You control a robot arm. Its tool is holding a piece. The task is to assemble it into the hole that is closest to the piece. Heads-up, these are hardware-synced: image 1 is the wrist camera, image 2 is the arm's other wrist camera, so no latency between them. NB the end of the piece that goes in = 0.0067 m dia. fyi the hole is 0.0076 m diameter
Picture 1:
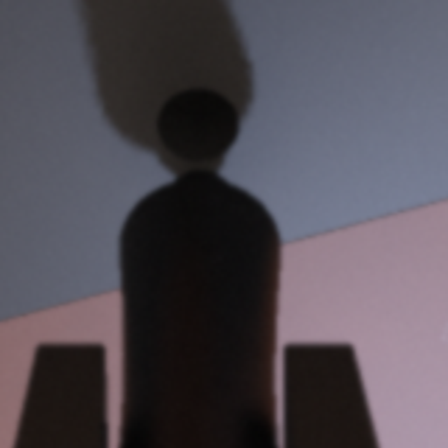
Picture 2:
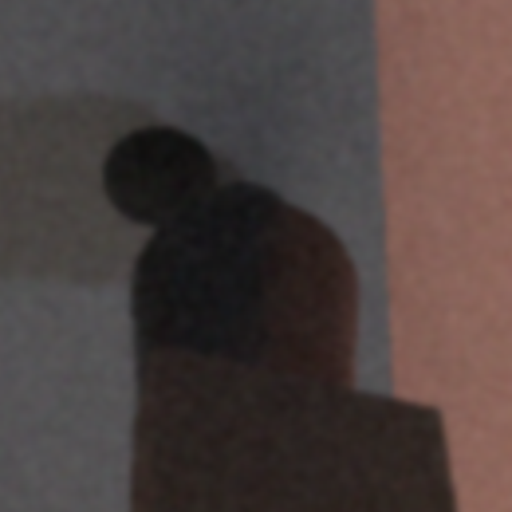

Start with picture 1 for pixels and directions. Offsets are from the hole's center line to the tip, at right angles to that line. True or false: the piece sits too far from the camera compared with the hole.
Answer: True
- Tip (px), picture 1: [200, 193]
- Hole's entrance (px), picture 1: [198, 125]
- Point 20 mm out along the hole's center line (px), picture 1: [200, 237]
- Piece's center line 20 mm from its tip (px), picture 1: [199, 312]
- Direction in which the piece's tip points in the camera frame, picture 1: [0.06, -0.36, 0.93]
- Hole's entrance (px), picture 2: [159, 177]
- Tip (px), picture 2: [244, 215]
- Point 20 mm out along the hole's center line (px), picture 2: [154, 339]
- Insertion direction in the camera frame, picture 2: [0.05, -0.36, 0.93]
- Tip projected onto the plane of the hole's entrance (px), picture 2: [243, 194]
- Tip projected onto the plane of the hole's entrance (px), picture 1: [200, 179]
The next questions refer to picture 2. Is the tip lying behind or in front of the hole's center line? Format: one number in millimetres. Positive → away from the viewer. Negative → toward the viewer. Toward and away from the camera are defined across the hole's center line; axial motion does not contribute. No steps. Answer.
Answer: 1.2
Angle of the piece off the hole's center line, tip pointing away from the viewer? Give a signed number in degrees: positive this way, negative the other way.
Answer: -1
